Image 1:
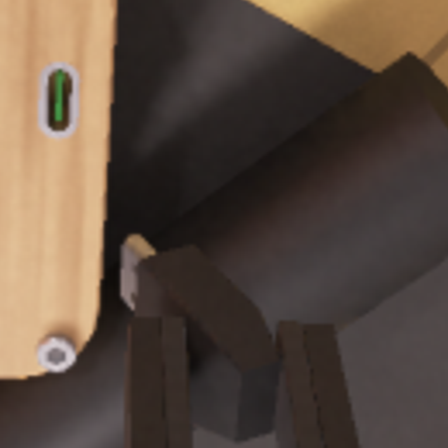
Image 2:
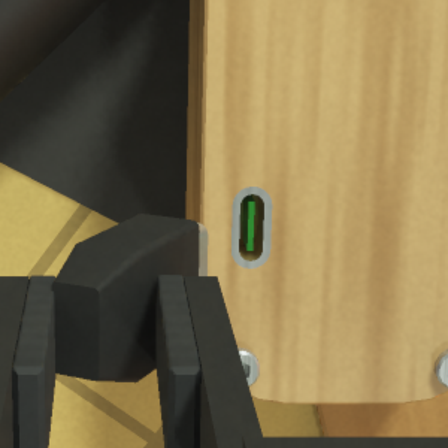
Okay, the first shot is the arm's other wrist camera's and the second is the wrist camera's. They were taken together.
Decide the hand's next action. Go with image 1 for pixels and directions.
Tilt the gripped piece's back end 28 deg left, pivoting on its leading end. Move the gripped piece 9 mm left and 5 mm closer to the camera. Then guide it straight in.
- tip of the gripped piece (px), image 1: (130, 265)
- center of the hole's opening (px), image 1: (58, 100)
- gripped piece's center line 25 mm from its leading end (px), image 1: (252, 395)
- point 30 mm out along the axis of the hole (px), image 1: (49, 226)
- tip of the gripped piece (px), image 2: (197, 260)
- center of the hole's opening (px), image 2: (251, 227)
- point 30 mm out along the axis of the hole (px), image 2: (281, 298)
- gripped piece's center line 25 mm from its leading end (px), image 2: (81, 327)
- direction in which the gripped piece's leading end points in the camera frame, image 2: [0.47, -0.26, 0.84]
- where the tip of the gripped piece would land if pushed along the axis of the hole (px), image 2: (181, 194)
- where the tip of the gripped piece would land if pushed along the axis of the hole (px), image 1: (128, 134)

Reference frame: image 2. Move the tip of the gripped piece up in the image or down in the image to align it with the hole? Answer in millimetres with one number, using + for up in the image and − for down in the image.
-4

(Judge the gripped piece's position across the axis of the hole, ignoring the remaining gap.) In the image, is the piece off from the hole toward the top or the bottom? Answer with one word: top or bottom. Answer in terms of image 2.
top
